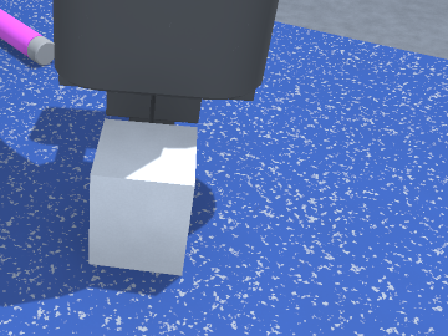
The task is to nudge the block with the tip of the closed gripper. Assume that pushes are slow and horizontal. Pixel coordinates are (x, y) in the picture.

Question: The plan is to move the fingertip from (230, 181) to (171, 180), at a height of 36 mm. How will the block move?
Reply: It slides along with almost no turn.
